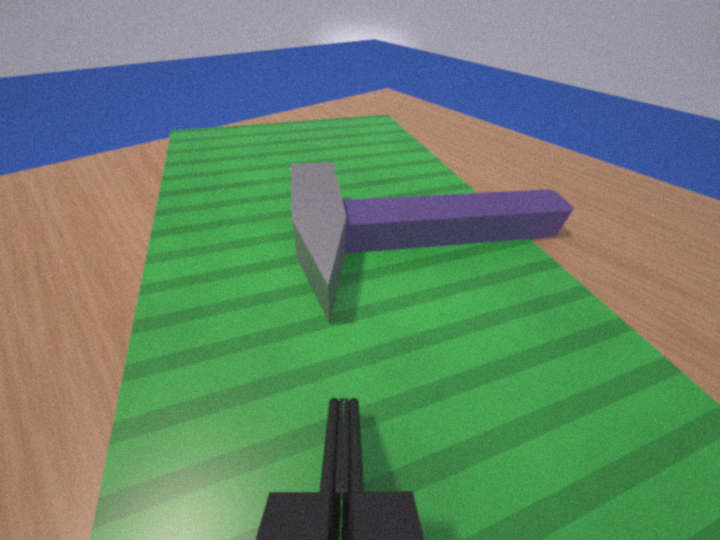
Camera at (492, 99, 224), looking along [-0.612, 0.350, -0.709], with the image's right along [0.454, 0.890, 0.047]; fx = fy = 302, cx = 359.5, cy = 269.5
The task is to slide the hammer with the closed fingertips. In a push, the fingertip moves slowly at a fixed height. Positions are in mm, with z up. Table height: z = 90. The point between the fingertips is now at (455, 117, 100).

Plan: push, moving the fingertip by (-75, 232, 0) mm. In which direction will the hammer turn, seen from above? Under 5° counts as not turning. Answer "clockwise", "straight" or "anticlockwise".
anticlockwise

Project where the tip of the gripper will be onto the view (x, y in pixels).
(565, 197)
